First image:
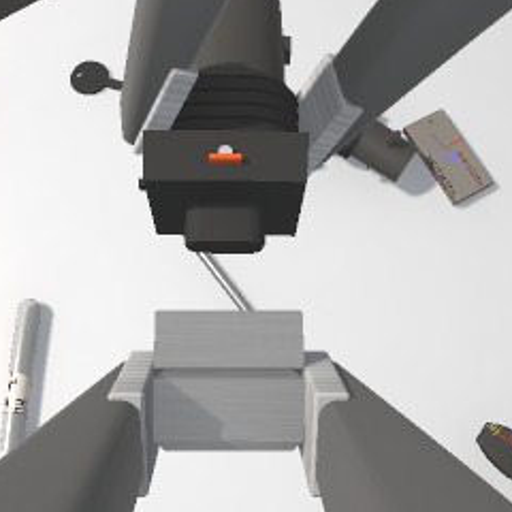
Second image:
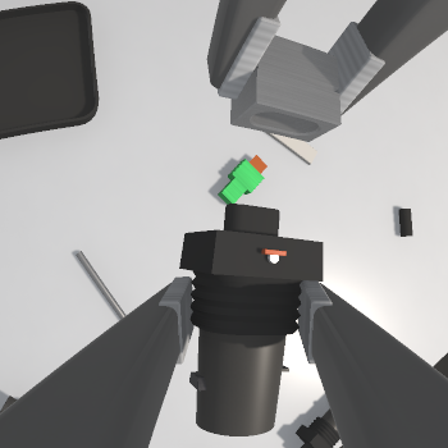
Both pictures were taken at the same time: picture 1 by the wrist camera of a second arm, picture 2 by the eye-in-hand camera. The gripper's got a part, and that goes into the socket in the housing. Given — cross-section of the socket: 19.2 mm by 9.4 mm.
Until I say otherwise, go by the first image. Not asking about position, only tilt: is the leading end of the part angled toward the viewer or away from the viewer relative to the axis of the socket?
Toward
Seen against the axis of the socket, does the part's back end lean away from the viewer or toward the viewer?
Away
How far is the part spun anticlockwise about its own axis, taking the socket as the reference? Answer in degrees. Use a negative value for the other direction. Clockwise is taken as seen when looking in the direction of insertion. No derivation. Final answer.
1
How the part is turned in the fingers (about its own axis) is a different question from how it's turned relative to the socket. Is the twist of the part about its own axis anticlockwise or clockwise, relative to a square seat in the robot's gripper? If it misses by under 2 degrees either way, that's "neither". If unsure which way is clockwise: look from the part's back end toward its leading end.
Clockwise
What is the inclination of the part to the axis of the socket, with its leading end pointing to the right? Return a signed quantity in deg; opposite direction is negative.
-1
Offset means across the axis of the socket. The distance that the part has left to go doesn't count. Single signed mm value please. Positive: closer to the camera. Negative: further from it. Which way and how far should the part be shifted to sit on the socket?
22
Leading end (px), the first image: (224, 247)
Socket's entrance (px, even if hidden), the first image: (229, 317)
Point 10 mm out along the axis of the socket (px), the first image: (229, 263)
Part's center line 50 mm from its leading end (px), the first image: (228, 59)
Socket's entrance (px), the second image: (285, 124)
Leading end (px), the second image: (253, 207)
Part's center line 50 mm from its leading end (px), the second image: (240, 370)
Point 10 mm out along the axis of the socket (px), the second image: (286, 158)
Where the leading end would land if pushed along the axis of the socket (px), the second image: (254, 150)
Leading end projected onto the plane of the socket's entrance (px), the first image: (224, 332)
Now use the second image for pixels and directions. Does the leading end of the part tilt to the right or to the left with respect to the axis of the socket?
Right
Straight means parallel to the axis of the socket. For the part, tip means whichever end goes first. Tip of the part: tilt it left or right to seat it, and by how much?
Left by 4°
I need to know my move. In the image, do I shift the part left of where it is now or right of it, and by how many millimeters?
Right of it, 9 mm
